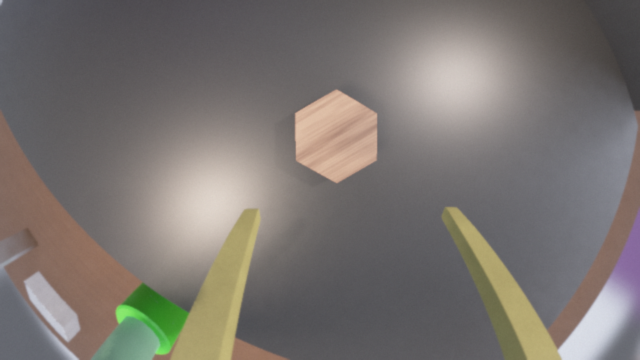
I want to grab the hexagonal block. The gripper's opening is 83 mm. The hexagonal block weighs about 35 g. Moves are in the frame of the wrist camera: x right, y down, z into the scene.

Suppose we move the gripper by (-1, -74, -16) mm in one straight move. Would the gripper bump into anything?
No.

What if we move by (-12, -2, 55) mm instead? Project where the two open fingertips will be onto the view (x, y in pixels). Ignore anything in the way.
(261, 198) and (387, 198)

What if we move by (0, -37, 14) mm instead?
(267, 133) and (430, 137)

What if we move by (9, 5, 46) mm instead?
(293, 211) and (421, 210)

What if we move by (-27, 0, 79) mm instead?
(251, 198) and (360, 199)
